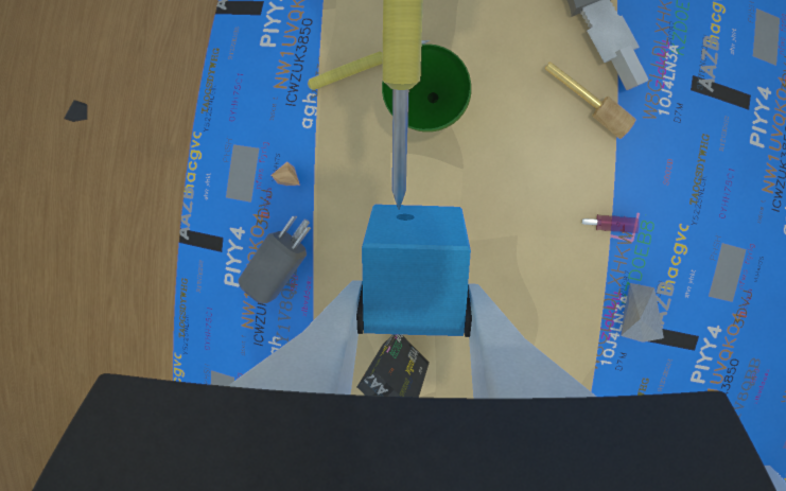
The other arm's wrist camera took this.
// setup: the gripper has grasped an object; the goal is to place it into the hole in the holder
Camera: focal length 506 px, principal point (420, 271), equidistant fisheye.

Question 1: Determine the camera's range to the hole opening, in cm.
13.9 cm

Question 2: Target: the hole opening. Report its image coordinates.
(405, 217)

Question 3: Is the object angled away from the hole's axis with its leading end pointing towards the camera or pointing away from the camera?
Away

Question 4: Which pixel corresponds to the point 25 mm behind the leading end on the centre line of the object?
(400, 120)

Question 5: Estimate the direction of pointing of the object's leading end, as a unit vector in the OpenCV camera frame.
[-0.03, 0.82, 0.58]

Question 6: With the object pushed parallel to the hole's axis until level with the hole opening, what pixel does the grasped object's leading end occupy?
(398, 218)

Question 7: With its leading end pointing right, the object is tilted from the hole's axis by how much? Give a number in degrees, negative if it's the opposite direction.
0

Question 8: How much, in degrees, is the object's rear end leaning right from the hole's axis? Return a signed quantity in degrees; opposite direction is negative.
0

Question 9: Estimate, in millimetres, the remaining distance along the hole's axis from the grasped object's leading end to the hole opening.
3 mm

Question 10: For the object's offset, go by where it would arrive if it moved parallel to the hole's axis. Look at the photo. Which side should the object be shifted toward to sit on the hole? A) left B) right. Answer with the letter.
B

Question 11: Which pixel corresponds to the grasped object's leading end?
(398, 209)
